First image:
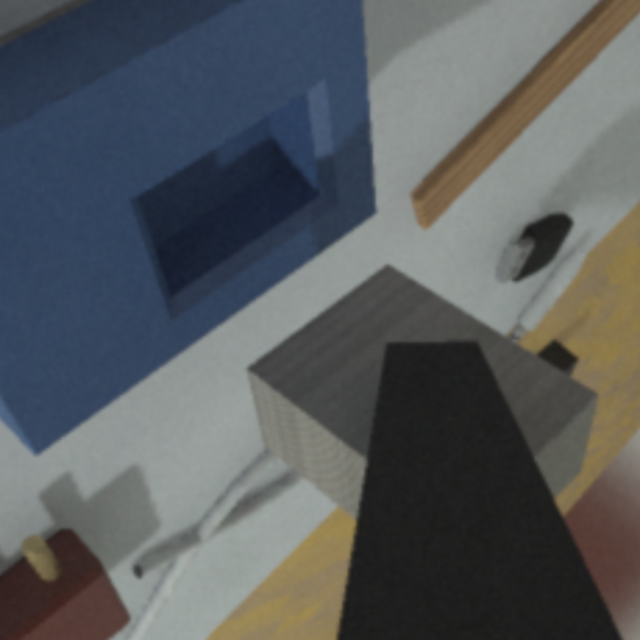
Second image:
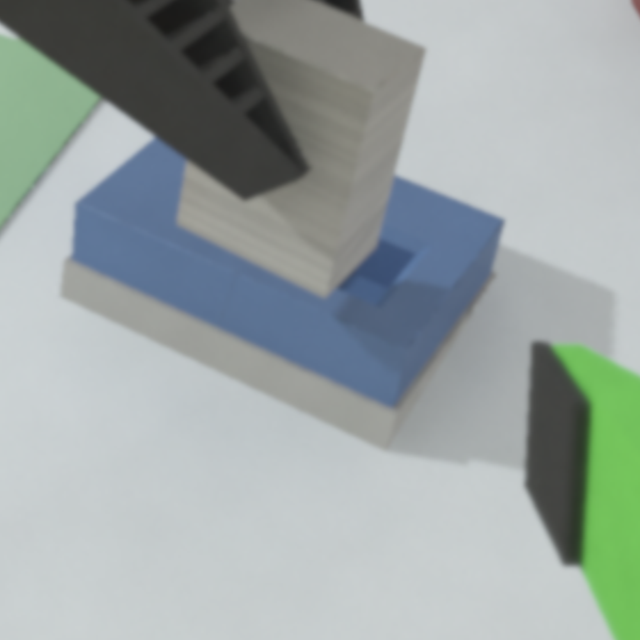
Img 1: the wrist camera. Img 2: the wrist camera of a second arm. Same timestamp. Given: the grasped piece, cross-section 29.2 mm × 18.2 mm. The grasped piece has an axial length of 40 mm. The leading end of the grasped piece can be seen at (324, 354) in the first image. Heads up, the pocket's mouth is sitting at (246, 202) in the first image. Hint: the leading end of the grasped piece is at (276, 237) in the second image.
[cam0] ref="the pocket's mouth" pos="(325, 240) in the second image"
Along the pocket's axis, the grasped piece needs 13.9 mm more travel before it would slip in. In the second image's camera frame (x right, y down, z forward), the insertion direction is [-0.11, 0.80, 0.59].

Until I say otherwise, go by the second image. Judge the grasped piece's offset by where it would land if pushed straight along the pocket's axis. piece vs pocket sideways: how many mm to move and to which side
8.6 mm, right

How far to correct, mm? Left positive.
-8.6 mm

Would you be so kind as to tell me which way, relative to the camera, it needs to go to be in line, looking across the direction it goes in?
Away from the camera

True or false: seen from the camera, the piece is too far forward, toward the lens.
True

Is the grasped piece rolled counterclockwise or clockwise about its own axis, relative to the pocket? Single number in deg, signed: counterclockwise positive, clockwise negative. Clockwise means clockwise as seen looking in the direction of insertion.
-2

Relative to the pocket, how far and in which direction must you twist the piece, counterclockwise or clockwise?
Twist it 2° counterclockwise.

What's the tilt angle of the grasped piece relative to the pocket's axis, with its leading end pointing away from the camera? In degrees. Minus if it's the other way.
-1

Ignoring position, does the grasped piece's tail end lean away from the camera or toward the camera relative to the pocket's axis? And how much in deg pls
away, 1 deg
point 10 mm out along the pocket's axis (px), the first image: (292, 234)
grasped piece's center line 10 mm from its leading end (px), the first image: (369, 386)
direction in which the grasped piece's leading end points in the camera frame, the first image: [-0.72, -0.53, 0.46]
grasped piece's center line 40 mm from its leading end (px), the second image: (318, 33)
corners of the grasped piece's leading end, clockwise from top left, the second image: (176, 225), (232, 180), (375, 249), (324, 299)
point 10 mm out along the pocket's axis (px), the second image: (333, 196)
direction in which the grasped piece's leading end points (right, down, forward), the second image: [-0.15, 0.80, 0.58]
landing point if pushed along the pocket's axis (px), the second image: (266, 299)
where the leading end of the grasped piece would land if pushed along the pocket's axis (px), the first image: (266, 309)

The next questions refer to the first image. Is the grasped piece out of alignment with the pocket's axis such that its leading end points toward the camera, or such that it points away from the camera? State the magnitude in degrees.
away, 1 deg
